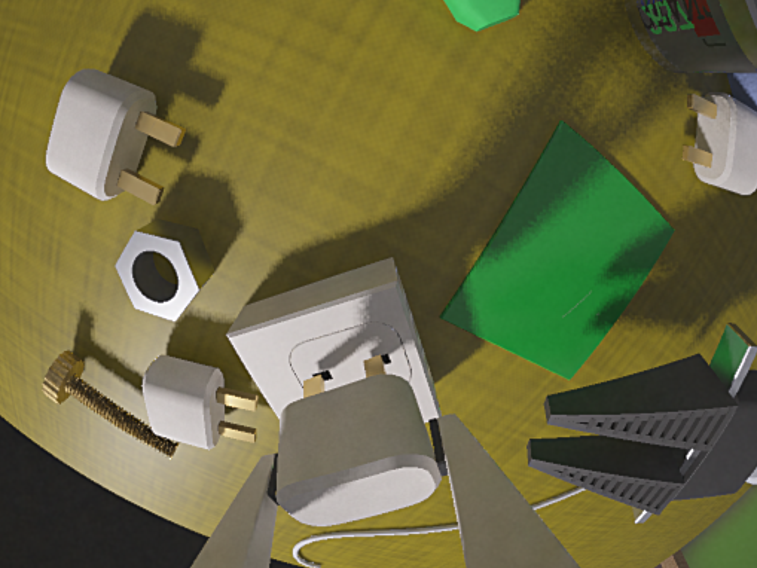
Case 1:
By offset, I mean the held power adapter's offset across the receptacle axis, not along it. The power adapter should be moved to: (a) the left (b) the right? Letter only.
b
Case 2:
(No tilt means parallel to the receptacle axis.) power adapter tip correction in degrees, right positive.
7
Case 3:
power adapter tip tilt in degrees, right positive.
-7
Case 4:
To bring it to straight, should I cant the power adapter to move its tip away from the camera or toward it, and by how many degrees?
Tip away from the camera, 3°
